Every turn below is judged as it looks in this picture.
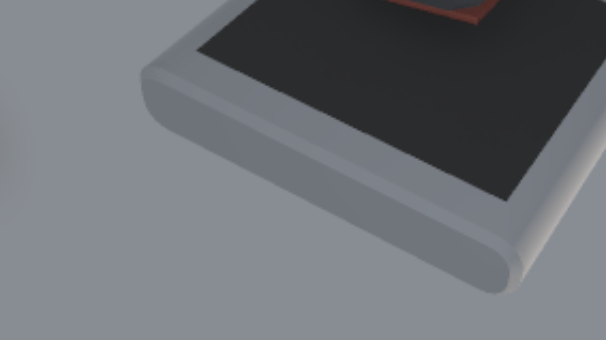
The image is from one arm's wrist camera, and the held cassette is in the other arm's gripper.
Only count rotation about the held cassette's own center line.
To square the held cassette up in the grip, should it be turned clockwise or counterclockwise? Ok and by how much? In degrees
counterclockwise, 10°
